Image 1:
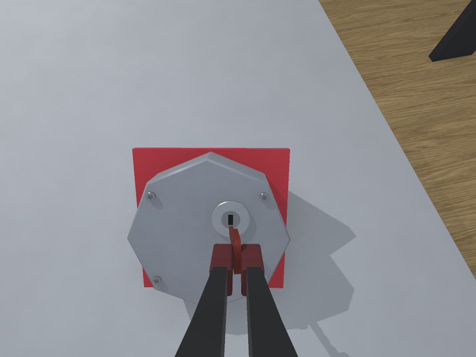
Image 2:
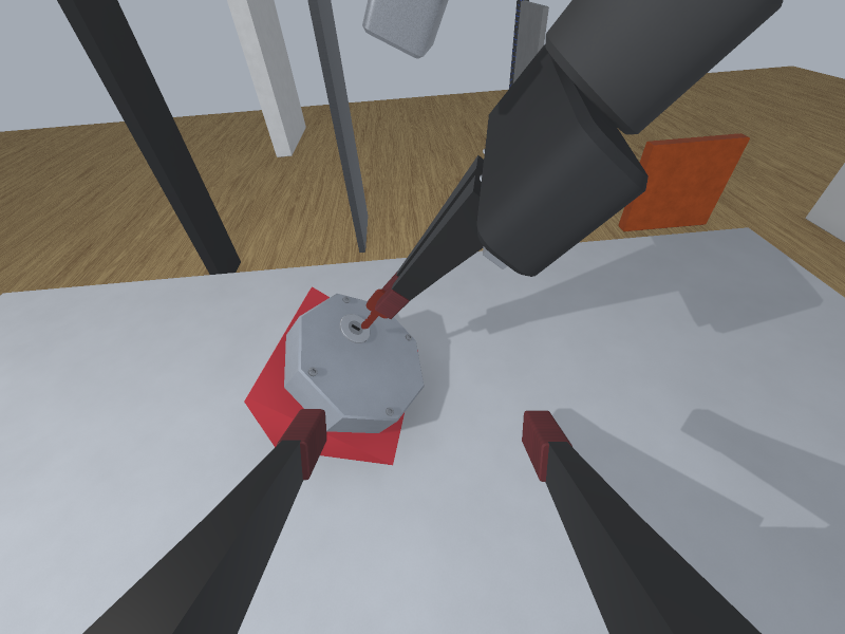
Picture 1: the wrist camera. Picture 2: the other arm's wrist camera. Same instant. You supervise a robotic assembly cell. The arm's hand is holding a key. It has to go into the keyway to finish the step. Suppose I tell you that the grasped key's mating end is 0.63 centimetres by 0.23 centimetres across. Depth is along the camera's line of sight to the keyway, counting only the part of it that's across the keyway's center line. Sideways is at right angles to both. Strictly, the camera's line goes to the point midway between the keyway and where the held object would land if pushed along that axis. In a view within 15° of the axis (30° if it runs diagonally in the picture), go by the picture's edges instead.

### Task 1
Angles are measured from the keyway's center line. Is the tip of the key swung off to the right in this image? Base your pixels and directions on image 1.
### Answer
No.
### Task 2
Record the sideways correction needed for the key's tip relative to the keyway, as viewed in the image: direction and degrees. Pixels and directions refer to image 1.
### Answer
Right, 6.8°
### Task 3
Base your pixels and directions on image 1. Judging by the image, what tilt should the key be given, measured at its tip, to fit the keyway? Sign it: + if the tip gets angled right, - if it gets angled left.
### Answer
6.8°
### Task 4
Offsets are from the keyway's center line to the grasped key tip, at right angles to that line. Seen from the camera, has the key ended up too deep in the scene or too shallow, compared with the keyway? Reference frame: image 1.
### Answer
Too deep
